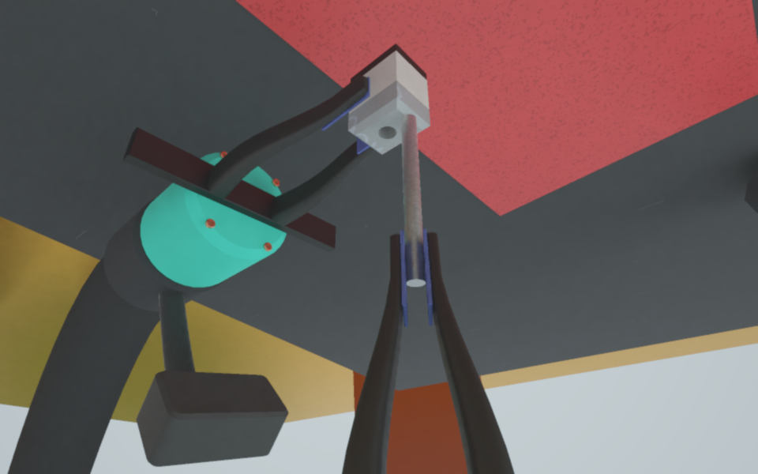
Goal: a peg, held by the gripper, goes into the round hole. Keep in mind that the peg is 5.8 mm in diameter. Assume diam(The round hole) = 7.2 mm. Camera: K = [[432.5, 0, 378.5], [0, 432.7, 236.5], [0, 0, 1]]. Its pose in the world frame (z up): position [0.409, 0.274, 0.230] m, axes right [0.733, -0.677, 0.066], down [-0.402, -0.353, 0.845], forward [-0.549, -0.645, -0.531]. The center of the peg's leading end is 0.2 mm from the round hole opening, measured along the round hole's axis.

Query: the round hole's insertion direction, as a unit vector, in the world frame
[0.09, 0.00, -1.00]
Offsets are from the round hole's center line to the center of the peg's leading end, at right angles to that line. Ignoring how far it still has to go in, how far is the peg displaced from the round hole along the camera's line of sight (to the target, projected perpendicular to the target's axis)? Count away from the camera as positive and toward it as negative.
-6.9 mm
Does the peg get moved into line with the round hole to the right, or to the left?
left
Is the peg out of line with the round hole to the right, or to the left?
right
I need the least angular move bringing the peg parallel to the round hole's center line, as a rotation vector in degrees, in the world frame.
[0, 0, 0]
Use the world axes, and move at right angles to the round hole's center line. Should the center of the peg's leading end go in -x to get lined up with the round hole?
Yes
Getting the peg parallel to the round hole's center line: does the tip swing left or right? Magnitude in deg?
0°
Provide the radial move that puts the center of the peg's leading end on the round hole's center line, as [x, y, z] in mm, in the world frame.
[-10.7, -0.1, -1.0]
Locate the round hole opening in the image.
[387, 132]
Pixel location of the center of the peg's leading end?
[408, 119]
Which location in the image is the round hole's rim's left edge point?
[378, 133]
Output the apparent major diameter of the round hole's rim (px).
19
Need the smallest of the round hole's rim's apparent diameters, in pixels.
13
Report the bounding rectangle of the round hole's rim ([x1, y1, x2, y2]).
[378, 126, 396, 139]
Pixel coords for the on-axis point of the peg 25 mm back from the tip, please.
[411, 173]
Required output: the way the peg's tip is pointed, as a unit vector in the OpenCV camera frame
[0.00, -0.87, 0.48]
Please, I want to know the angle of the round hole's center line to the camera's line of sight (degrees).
48
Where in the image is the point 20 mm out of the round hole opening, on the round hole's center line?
[387, 174]
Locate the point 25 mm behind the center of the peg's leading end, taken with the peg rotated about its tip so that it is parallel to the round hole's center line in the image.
[410, 173]
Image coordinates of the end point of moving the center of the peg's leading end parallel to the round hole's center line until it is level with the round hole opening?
[408, 119]
